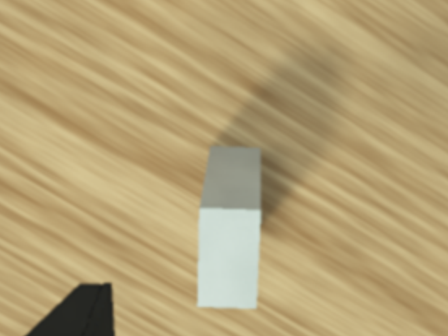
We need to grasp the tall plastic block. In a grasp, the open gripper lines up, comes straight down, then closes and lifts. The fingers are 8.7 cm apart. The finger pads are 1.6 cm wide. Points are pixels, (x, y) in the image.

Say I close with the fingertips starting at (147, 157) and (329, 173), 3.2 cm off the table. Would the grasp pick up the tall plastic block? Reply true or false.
true
